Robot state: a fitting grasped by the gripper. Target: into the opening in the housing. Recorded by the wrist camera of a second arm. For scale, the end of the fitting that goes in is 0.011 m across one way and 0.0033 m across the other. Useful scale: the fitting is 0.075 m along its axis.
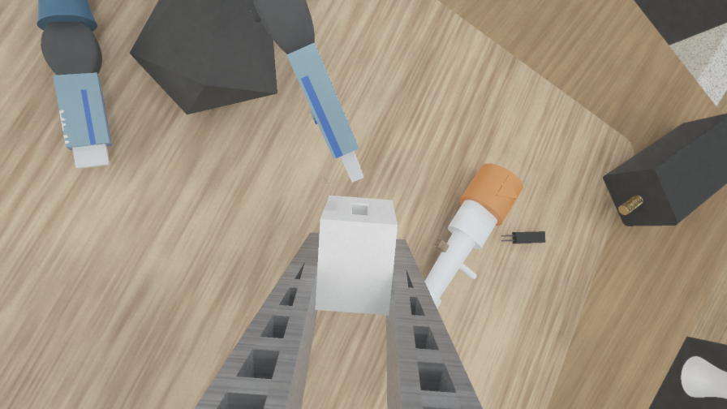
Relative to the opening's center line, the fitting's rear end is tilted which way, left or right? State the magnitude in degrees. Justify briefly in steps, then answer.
Tip at (356, 175)
30 mm back along its center line: (309, 66)
If it were straight, that would be at (365, 57)
The difference has a component of 54.7 px left
At about 4.02 px/mm, that's 54.7 / 4.02 = 13.6 mm
Its rear end leans asin(13.6 / 30) = 27° that way, so its tip points right
Answer: 27° left
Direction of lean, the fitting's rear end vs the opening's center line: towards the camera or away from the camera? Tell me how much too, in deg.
6° towards
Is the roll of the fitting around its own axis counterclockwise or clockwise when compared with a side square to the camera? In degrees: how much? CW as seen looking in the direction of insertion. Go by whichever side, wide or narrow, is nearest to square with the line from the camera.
2° clockwise
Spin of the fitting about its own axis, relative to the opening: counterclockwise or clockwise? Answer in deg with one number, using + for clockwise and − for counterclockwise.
-5
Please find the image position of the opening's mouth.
(359, 208)
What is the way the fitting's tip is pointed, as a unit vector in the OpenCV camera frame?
[0.39, 0.87, 0.30]
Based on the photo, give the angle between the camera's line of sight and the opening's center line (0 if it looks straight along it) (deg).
76
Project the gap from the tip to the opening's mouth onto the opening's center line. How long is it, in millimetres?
9.0 mm
